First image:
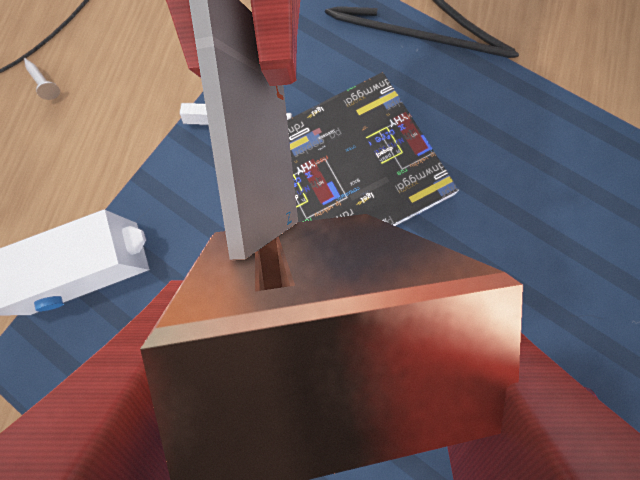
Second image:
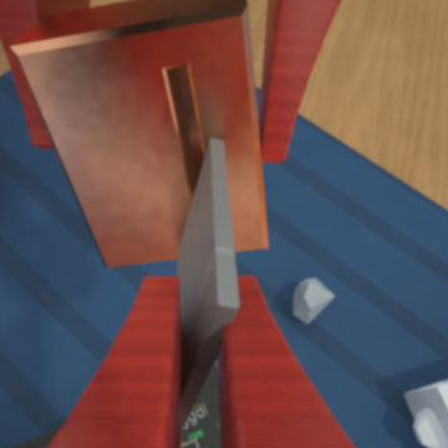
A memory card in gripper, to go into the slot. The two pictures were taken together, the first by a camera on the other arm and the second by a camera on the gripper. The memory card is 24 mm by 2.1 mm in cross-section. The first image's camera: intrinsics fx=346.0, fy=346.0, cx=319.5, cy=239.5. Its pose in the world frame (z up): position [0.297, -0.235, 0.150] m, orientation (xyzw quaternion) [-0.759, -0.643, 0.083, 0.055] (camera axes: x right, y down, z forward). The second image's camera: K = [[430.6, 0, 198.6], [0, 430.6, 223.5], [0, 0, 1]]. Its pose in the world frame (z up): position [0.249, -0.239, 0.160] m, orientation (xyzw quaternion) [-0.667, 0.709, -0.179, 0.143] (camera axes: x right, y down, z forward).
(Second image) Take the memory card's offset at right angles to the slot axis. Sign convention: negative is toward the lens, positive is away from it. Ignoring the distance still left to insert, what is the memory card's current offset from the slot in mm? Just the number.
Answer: 9.8
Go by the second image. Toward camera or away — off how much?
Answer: 9.8 mm away from the camera.
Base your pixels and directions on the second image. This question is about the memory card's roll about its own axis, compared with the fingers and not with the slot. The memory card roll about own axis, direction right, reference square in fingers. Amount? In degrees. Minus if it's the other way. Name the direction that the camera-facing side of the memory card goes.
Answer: 14
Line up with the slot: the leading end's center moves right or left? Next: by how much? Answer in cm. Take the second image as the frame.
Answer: 0.11 cm left
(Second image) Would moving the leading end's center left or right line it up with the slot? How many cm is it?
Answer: 0.11 cm left
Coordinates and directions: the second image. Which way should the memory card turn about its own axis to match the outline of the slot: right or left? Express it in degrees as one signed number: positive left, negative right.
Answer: 23
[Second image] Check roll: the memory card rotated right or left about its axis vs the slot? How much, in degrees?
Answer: 23° right
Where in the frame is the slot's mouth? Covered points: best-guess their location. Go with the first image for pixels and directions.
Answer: (269, 254)
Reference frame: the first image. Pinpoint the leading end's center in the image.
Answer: (271, 238)
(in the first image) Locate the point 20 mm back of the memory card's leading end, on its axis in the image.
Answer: (253, 102)
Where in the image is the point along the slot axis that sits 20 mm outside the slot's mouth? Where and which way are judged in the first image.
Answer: (248, 89)
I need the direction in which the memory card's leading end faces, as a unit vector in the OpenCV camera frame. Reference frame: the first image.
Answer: [0.09, 0.97, 0.22]
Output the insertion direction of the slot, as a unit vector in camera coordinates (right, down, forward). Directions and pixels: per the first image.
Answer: [0.09, 0.97, 0.22]
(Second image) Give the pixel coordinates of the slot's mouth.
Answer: (192, 149)
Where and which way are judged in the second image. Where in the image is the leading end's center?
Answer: (198, 201)
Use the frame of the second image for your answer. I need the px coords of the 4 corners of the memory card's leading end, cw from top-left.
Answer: (210, 137), (223, 139), (189, 253), (177, 251)
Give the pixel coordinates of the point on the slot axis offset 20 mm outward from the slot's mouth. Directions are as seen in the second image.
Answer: (190, 234)
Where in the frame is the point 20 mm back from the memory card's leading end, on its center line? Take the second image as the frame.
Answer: (198, 292)
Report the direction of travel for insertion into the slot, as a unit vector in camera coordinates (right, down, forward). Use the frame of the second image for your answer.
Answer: [0.00, -0.64, 0.77]
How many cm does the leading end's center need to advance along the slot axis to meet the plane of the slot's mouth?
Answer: 0.02 cm
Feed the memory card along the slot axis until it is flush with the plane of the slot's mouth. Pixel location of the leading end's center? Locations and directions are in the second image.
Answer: (198, 200)
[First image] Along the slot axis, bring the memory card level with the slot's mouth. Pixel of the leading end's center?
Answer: (271, 239)
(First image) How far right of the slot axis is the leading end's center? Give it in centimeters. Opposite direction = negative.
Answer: 0.05
